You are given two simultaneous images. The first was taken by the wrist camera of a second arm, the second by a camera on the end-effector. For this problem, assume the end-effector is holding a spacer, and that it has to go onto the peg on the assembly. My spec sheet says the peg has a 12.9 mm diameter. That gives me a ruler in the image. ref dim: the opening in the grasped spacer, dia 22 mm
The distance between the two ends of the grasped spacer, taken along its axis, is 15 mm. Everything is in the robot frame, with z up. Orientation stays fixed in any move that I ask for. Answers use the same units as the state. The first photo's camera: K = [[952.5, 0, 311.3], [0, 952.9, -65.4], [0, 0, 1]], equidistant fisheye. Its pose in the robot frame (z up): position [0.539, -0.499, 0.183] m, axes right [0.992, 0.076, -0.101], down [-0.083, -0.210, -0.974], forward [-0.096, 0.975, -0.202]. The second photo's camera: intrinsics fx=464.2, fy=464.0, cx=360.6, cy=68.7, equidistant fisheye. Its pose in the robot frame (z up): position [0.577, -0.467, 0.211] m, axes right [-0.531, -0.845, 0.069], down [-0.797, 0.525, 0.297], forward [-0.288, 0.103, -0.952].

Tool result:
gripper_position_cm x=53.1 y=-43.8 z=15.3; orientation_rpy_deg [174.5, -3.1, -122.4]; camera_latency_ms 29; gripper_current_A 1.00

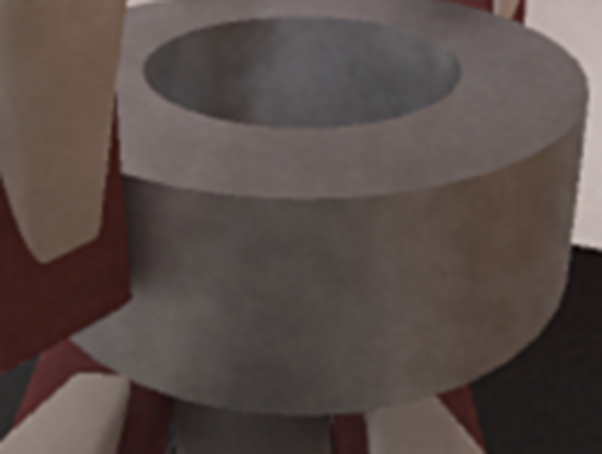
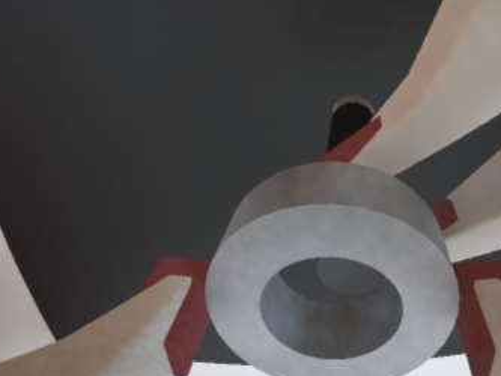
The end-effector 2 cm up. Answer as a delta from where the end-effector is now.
x=0.0 y=0.0 z=2.0
